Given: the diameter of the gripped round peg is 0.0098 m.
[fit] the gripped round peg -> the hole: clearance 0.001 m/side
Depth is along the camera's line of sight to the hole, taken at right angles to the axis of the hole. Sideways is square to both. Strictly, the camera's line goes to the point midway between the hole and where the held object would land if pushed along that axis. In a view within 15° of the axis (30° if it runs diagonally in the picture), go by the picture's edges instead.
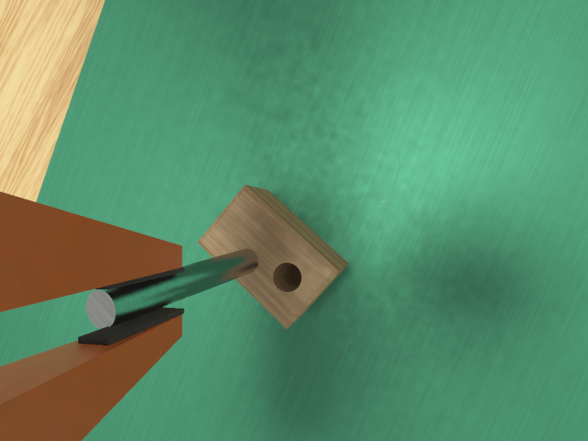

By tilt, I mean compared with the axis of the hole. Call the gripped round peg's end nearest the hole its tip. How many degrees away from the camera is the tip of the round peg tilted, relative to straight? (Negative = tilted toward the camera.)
-11°
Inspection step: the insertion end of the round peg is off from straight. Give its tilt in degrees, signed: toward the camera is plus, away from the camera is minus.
11°
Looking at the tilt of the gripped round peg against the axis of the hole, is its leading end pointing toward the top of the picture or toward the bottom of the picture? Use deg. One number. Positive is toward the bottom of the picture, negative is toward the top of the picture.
-1
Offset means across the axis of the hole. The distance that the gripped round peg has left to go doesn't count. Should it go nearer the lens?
Yes
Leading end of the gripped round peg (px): [247, 260]
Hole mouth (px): [287, 277]
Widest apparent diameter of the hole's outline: 30 px
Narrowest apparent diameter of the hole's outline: 28 px
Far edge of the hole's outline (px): [274, 282]
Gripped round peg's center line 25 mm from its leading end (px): [210, 273]
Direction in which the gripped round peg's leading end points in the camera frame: [0.40, -0.08, 0.91]
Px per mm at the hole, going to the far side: 2.4
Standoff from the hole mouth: 7.9 mm
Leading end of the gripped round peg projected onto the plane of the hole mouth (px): [253, 259]
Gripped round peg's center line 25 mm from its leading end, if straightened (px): [222, 267]
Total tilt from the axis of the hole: 11°
